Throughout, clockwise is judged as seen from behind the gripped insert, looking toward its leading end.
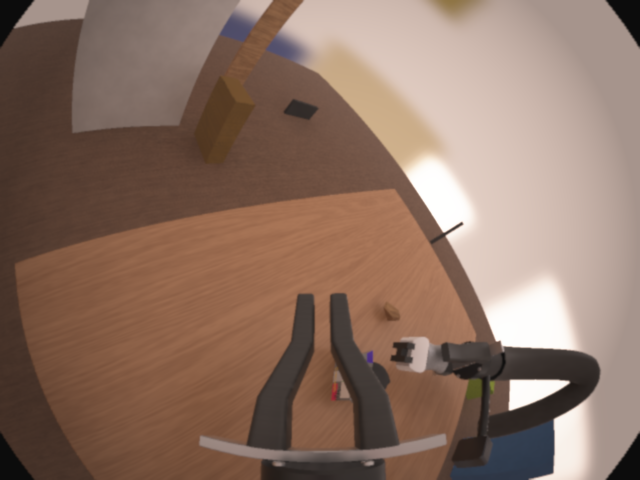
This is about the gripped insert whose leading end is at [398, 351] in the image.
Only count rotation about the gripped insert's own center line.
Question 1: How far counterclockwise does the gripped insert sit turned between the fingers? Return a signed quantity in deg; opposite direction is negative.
+18
